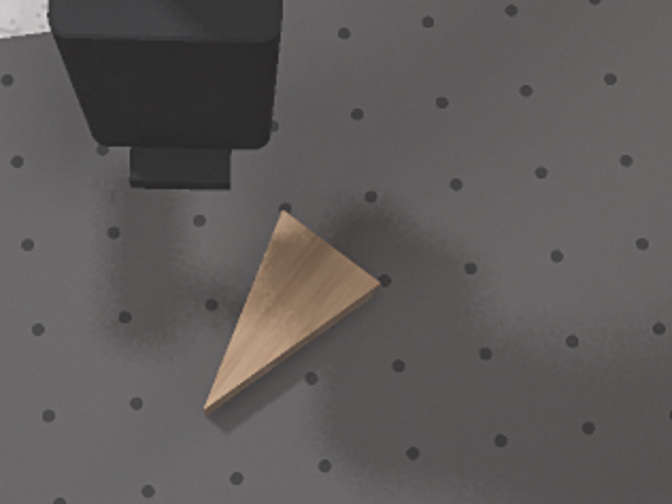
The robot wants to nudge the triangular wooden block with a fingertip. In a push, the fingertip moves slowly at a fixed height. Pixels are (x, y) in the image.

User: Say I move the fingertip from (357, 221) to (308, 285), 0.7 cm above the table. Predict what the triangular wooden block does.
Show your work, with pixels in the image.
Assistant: In the image, it goes mostly down.
The center of mass is at (287, 307). Projected to the push's height, it's at (286, 311).
The push's line passes through the center of mass.
Pushing down, through the center of mass, slides it with almost no turn.
Answer: It slides along with almost no turn.
